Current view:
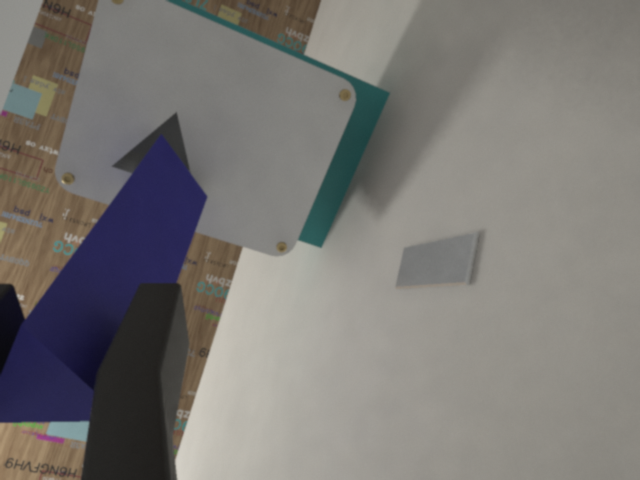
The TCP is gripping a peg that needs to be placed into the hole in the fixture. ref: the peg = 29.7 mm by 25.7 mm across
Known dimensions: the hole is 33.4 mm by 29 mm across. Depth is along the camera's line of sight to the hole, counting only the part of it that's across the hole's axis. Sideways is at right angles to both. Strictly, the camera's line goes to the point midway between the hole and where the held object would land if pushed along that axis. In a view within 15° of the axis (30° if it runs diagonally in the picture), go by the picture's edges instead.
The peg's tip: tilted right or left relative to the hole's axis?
right
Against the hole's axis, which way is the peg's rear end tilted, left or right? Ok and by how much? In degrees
3 degrees left
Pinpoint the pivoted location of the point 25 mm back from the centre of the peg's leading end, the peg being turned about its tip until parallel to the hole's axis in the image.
(159, 195)
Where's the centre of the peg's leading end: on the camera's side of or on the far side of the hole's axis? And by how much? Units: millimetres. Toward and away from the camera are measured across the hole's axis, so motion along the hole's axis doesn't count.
4.6 mm to the far side
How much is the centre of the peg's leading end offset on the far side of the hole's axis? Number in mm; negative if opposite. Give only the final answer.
4.6
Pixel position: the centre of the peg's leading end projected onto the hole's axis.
(160, 160)
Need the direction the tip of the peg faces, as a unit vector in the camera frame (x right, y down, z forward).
[-0.03, -0.49, 0.87]
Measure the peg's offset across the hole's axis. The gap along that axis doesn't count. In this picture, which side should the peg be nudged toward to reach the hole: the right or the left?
It should be nudged toward the left.
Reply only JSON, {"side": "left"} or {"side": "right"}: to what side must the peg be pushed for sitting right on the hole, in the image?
{"side": "left"}
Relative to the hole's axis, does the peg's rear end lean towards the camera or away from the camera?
away
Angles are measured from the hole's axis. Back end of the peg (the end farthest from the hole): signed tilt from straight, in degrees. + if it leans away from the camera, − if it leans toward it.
10°
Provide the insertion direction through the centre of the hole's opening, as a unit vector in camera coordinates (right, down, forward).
[-0.17, -0.37, 0.92]
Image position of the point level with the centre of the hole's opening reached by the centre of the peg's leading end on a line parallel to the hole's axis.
(168, 173)
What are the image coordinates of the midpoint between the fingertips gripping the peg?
(84, 316)
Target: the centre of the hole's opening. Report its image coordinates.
(161, 158)
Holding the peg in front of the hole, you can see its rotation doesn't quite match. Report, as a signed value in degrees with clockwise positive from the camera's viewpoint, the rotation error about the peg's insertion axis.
-23 degrees
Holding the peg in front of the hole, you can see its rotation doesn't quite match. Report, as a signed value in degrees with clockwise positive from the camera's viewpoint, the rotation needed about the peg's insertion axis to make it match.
+23 degrees
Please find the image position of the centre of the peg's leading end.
(167, 176)
